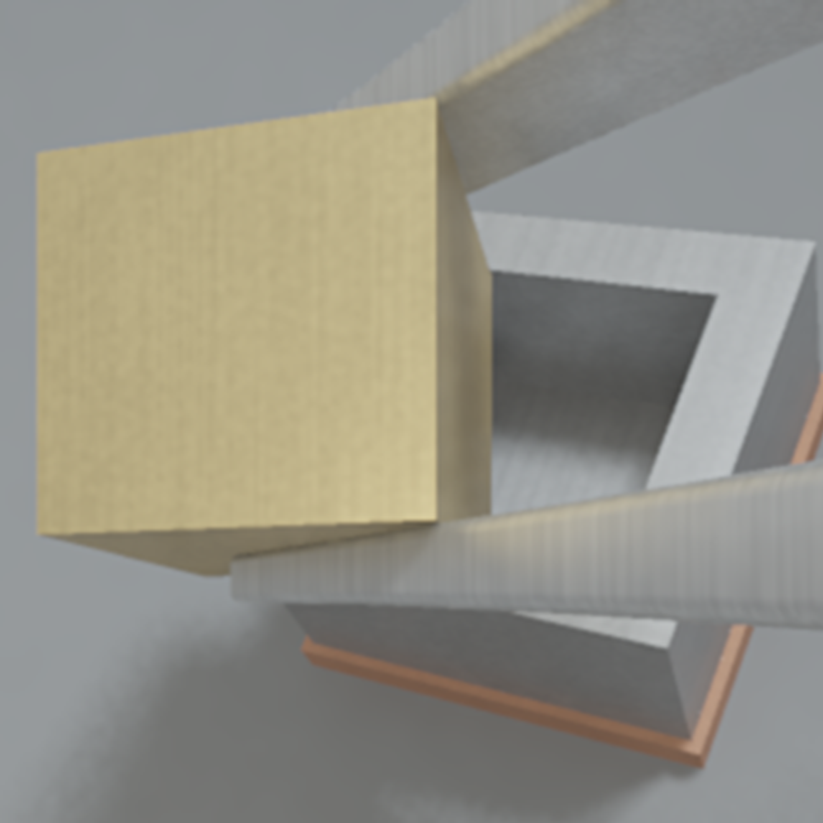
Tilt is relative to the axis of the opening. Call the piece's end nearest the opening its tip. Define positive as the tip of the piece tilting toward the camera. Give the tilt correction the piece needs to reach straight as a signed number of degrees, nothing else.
21
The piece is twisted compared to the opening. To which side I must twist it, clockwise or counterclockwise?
Clockwise
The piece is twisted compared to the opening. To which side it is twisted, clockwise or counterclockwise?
Counterclockwise
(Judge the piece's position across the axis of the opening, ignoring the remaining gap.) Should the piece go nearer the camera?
No
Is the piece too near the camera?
Yes
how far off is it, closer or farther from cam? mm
closer, 3.7 mm
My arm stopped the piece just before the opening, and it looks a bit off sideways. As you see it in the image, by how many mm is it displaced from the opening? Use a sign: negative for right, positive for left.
+14.1 mm
